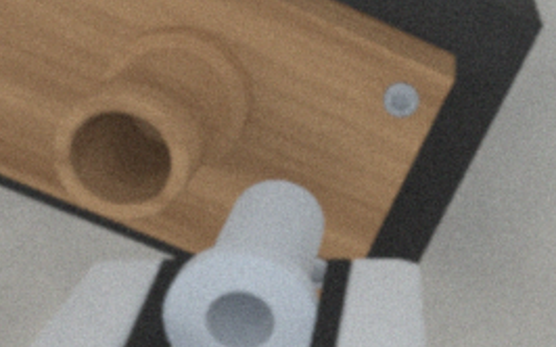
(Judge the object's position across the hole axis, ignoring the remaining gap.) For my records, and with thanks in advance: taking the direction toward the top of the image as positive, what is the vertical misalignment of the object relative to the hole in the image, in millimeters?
-7 mm
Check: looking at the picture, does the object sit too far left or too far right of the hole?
Too far right
